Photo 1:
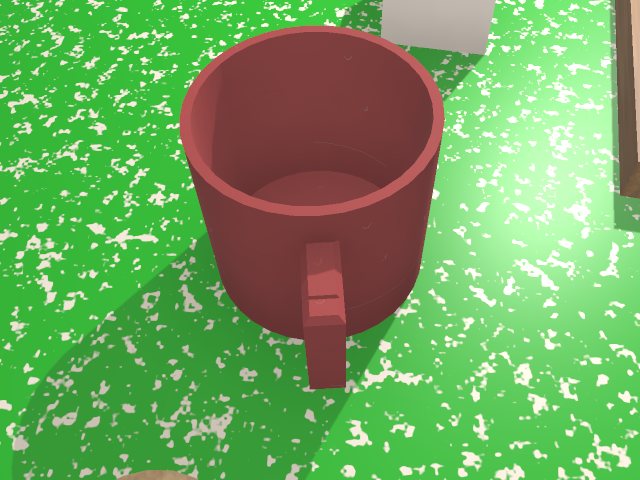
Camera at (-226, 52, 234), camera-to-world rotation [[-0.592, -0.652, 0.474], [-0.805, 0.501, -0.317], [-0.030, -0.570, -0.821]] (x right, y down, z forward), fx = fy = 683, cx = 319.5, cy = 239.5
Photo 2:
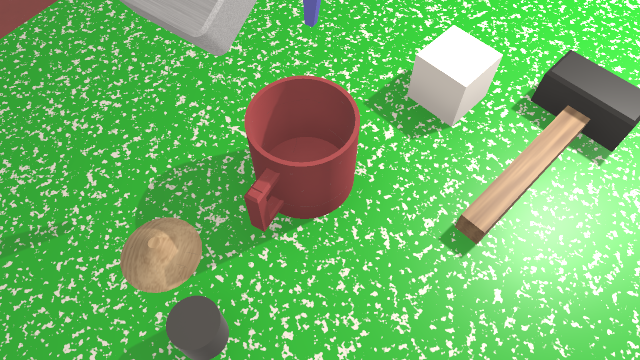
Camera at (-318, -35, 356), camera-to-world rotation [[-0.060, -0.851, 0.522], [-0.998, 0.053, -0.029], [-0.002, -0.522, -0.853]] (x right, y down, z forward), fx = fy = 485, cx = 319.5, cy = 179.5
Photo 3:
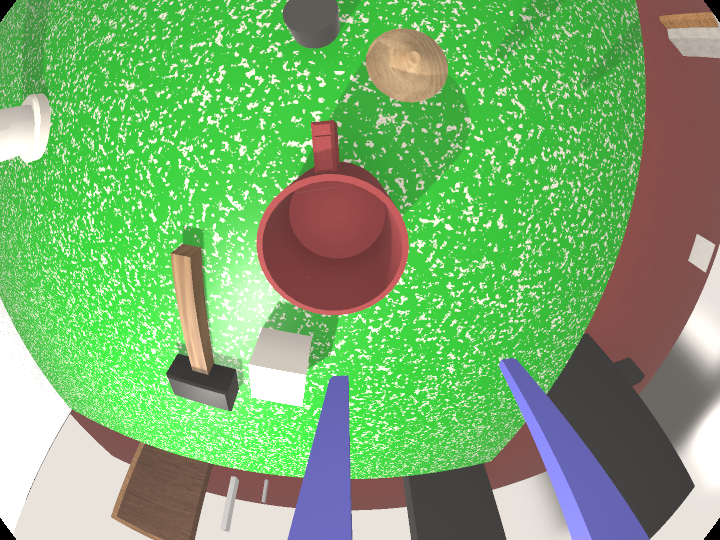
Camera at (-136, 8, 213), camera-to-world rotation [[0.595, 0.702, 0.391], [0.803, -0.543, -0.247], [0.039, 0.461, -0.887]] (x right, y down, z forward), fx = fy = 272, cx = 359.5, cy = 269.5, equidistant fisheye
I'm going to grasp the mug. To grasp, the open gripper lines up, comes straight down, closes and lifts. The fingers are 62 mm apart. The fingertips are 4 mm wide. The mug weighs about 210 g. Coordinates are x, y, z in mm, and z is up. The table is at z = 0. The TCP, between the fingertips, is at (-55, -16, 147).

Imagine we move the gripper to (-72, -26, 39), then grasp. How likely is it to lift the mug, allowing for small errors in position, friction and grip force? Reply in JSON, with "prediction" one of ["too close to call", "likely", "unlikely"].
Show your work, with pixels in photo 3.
Open fingertips: (320, 248) and (409, 245)
Their height above the table: 39 mm
Way in: clear.
The fingers overlap it by 39 mm from their tips.
Width at the pads: 5 mm
Once gripped, the pads press on it head-on.
Weight: about 210 g
Center of mass: (334, 217), 43 mm horizontally from the middle of where it's gripped
The pads can hold that.
Answer: {"prediction": "likely"}

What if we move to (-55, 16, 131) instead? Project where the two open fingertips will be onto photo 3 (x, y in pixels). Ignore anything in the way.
(414, 311) and (543, 300)

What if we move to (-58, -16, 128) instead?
(343, 341) and (481, 330)

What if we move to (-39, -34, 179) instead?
(335, 480) and (496, 459)

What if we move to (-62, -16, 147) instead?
(335, 368) and (495, 353)

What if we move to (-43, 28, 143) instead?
(462, 334) and (579, 316)

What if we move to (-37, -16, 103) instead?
(368, 331) and (476, 323)

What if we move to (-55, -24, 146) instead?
(332, 384) and (482, 371)

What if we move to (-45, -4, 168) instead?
(397, 426) and (551, 395)
